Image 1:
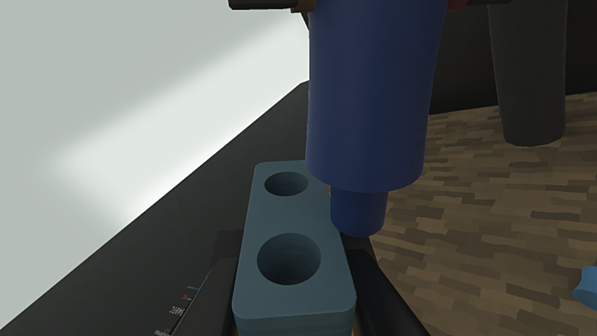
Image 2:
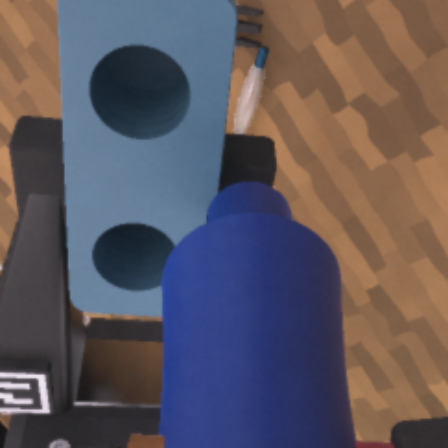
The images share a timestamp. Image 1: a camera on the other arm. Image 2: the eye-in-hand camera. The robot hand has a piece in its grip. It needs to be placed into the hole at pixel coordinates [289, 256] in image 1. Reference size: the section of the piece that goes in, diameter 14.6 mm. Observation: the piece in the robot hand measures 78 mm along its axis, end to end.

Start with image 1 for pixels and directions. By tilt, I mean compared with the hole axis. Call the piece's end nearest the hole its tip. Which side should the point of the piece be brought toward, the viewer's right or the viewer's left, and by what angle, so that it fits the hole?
The viewer's left, 2°

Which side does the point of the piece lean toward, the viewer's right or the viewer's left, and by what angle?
The viewer's right, 2°

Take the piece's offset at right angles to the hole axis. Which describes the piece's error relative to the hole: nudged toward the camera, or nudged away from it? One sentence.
It's nudged away from the camera.

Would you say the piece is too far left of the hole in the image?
No

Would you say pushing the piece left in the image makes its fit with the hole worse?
No

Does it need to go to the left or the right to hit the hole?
left
